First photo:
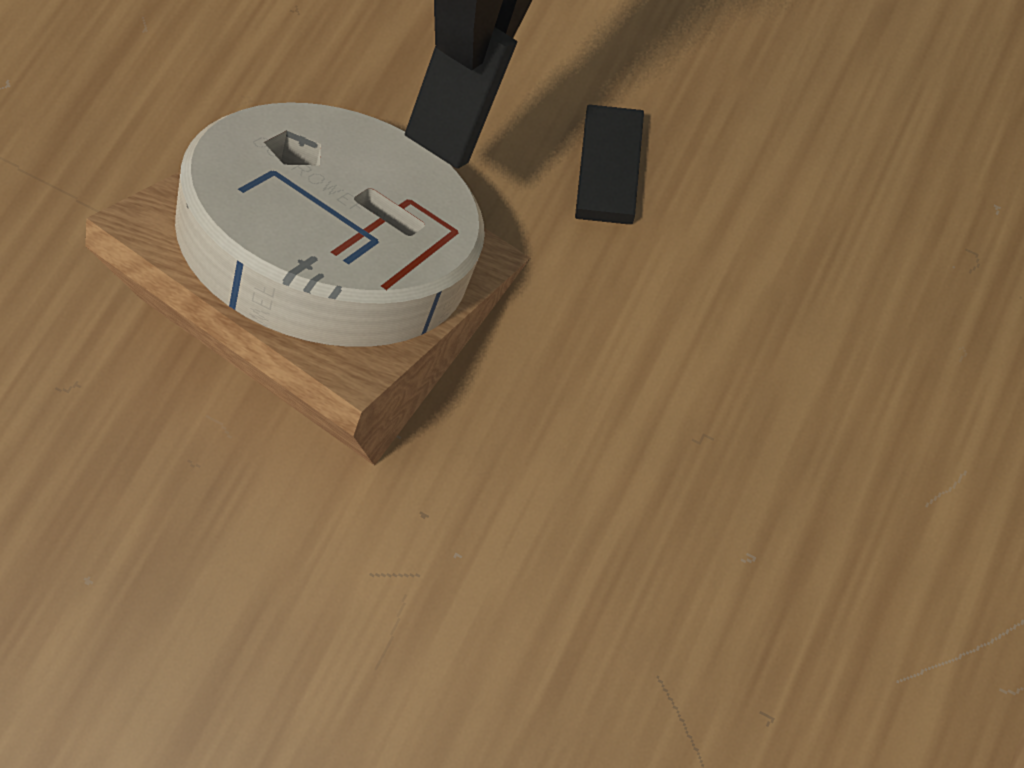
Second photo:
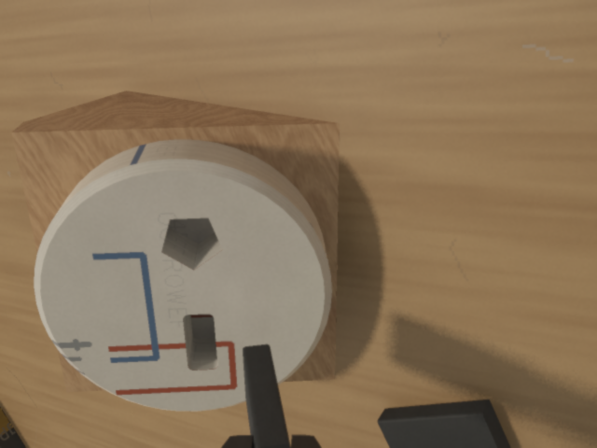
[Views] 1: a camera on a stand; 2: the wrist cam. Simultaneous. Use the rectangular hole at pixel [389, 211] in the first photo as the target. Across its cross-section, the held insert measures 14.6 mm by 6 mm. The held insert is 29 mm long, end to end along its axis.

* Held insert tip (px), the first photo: (436,148)
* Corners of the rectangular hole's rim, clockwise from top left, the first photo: (351,198), (370,186), (427,224), (409,237)
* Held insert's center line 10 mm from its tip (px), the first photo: (451,108)
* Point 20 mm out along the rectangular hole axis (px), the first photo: (412,136)
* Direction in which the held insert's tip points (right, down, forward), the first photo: [-0.37, 0.70, 0.61]
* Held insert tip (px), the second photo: (257,372)
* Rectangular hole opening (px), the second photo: (200,342)
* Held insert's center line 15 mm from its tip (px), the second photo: (265,421)
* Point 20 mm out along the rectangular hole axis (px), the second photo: (193,401)
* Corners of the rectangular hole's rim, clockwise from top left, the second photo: (182,314), (213,313), (218,369), (188,370)
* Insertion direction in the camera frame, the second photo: [-0.06, -0.43, 0.90]
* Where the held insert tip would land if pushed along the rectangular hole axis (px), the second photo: (257,341)
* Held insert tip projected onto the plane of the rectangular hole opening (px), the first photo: (423,189)
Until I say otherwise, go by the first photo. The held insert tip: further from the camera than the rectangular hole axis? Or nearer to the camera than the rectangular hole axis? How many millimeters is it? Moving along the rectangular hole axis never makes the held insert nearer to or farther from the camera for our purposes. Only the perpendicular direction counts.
Further, 12 mm
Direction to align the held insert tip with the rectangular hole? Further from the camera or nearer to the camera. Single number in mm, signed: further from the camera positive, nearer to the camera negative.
-12
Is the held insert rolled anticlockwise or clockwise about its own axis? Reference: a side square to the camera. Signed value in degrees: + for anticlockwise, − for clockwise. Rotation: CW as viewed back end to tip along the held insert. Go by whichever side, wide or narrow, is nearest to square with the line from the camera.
-22
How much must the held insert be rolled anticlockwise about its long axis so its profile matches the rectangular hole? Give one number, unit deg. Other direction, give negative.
0
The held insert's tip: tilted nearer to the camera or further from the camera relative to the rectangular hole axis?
Nearer
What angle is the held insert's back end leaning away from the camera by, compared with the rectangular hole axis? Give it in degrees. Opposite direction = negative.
5
